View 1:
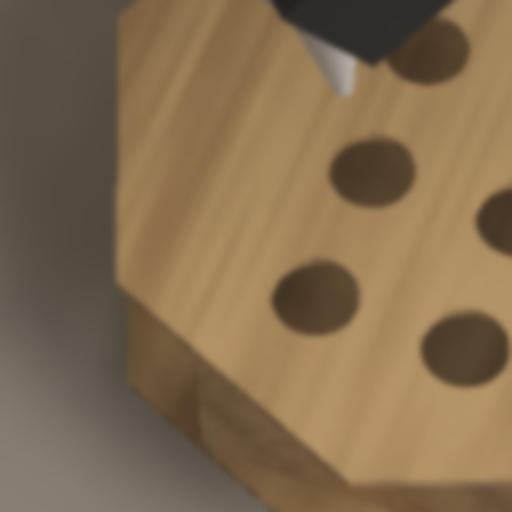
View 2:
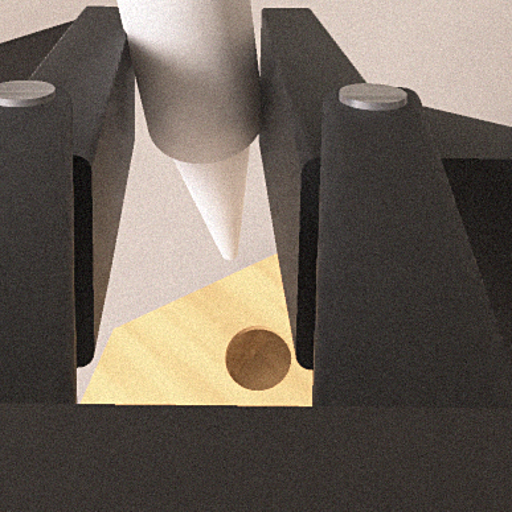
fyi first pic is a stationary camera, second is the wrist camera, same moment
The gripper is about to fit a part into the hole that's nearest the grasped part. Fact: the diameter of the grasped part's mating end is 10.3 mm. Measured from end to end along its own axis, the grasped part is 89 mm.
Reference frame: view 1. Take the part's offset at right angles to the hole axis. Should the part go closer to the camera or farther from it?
Closer
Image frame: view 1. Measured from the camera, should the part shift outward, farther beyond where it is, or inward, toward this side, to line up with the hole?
Inward
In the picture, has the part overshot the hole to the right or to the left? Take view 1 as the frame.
It has overshot to the right.
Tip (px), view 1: [343, 88]
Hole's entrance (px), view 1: [315, 296]
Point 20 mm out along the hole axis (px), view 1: [314, 211]
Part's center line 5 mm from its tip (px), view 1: [337, 66]
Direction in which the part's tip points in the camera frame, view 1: [0.18, 0.48, 0.86]
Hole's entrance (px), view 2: [258, 357]
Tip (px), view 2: [230, 253]
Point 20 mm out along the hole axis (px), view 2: [246, 306]
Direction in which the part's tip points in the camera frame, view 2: [0.13, 0.73, 0.67]
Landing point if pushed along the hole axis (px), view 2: [258, 378]
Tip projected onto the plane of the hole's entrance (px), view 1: [342, 287]
